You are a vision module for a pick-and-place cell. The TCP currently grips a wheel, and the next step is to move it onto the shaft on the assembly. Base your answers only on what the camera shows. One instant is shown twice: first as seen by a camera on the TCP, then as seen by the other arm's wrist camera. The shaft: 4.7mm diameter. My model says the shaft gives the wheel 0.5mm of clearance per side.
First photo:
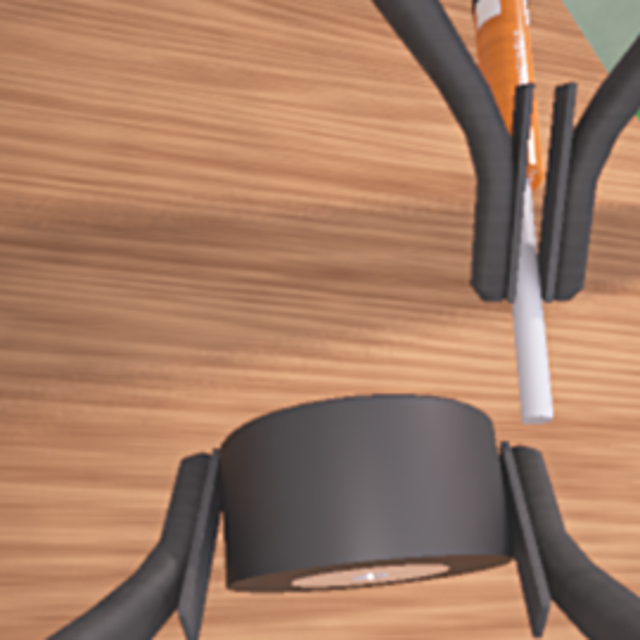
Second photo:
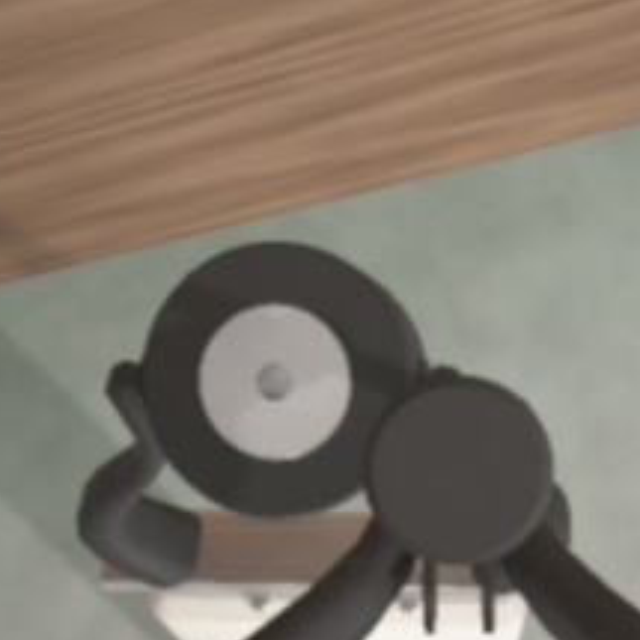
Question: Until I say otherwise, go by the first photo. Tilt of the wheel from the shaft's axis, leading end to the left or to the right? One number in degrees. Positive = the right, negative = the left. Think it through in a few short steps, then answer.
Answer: Leading end at (357, 439)
20 mm back along its center line: (369, 566)
If it were straight, that would be at (360, 566)
The difference has a component of 9.3 px to the right
At about 6.57 px/mm, that's 9.3 / 6.57 = 1.4 mm
Its tail end leans asin(1.4 / 20) = 4° that way, so its leading end points to the left
=> -4

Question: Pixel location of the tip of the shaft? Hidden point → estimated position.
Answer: (537, 420)

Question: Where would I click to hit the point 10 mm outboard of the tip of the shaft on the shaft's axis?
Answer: (542, 483)

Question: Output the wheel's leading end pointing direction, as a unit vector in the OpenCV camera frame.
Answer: [-0.10, -0.96, 0.26]

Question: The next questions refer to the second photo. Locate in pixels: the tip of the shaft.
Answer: (457, 406)

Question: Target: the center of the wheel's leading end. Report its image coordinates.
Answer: (274, 382)

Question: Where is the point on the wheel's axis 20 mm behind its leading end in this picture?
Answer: (306, 381)

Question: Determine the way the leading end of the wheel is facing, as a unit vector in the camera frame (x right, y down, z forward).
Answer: [-0.09, 0.07, -0.99]

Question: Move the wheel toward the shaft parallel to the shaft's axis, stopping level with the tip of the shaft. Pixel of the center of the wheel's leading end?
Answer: (272, 382)

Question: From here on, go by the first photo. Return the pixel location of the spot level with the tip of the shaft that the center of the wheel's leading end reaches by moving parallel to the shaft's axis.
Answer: (357, 430)

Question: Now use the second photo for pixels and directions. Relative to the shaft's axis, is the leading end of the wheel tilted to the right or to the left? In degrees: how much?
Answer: left, 4 deg

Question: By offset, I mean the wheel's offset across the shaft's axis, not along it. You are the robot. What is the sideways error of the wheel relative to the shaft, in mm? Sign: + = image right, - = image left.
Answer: -27.8 mm

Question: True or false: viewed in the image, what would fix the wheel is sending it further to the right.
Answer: True

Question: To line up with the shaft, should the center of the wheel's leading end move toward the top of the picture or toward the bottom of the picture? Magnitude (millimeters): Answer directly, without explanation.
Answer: down, 3.6 mm

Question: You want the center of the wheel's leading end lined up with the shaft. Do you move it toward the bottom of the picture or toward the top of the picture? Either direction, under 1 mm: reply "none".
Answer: down
